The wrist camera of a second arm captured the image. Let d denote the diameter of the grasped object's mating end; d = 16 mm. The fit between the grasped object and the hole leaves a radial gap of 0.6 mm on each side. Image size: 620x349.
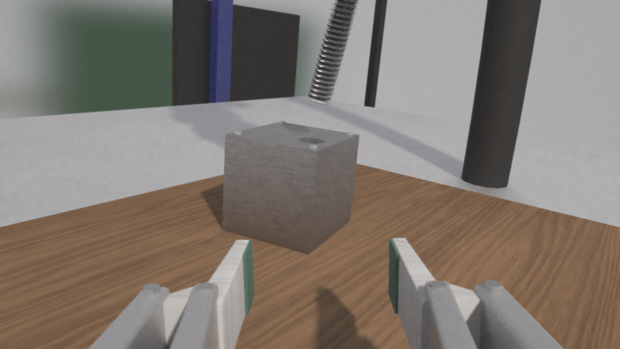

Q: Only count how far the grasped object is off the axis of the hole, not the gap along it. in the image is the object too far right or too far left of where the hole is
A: too far right
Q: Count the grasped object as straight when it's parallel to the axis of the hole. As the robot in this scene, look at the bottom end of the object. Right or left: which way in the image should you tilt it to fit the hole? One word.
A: right
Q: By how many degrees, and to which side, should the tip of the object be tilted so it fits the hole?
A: 11° to the right
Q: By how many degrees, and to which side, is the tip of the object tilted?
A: 11° to the left
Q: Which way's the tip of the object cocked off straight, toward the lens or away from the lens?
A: Away
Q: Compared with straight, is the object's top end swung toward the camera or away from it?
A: The top end is swung toward the camera.
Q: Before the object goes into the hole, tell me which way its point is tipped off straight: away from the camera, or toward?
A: Away
